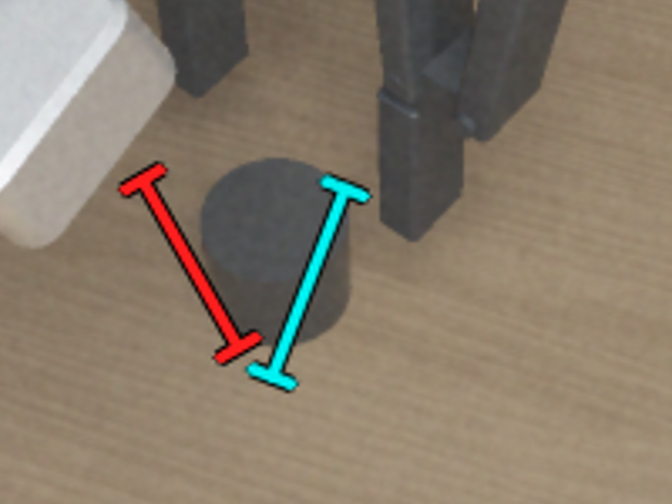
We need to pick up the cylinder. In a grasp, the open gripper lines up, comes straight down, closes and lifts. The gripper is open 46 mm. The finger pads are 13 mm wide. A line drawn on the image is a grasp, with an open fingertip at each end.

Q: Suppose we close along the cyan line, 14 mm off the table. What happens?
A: It's held firmly, and lifts cleanly.
